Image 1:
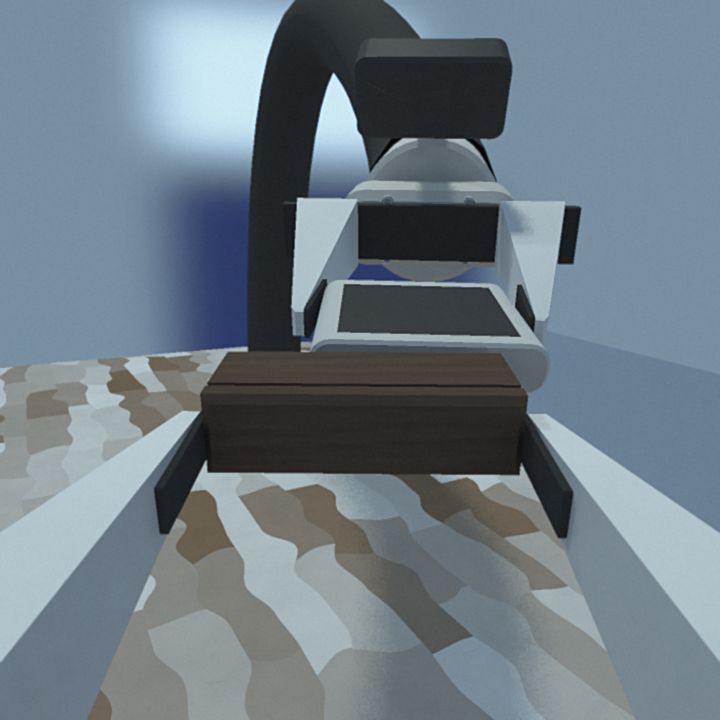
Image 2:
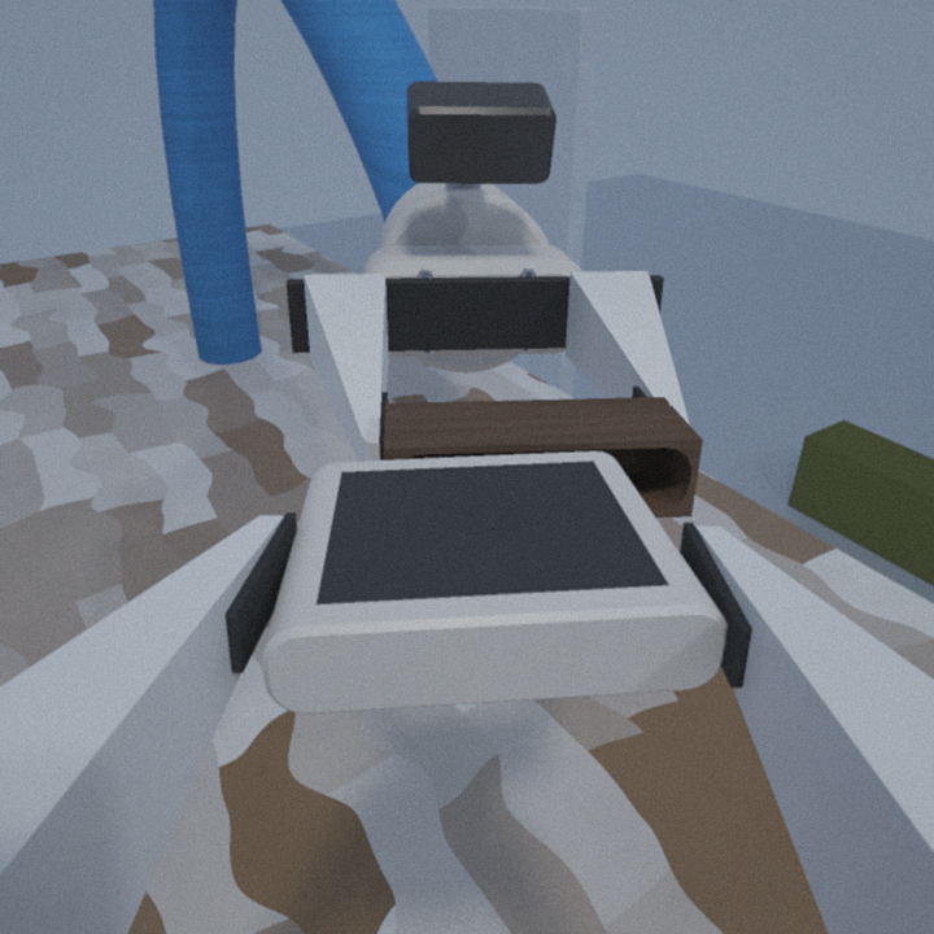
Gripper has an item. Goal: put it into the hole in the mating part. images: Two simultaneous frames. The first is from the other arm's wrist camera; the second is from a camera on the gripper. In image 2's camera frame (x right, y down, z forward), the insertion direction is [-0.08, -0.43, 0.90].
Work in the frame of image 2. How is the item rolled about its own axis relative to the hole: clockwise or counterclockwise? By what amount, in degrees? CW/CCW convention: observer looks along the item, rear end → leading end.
counterclockwise, 1.0°
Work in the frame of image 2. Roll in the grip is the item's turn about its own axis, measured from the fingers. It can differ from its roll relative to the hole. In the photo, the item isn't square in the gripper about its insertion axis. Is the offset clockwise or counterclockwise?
Counterclockwise
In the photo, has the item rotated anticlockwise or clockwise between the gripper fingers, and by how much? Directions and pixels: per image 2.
It has rotated 1.5° anticlockwise between the fingers.
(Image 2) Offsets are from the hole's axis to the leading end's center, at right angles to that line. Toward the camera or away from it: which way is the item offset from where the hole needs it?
Toward
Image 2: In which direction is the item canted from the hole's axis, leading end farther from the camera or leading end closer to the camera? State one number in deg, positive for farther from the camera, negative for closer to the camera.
3.1
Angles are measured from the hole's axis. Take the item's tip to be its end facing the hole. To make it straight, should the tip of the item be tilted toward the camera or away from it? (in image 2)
The tip should be tilted 3.1° toward the camera.
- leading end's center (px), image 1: [429, 368]
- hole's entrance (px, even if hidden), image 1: [363, 387]
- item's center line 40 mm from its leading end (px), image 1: [416, 311]
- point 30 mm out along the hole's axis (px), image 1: [364, 343]
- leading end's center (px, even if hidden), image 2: [467, 487]
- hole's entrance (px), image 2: [543, 484]
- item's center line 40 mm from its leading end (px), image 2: [491, 615]
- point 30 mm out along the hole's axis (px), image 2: [578, 575]
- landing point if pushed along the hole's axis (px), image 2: [464, 474]
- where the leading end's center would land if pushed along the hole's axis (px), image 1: [431, 376]
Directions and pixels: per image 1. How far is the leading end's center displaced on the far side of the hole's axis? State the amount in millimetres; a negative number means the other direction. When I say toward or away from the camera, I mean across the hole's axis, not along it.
-0.3
